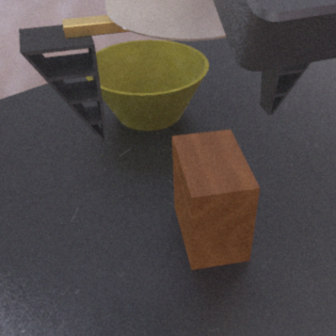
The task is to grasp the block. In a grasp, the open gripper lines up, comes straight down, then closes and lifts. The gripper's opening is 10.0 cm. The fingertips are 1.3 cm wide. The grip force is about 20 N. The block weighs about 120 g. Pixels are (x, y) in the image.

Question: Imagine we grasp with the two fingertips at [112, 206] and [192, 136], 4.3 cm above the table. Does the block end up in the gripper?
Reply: No
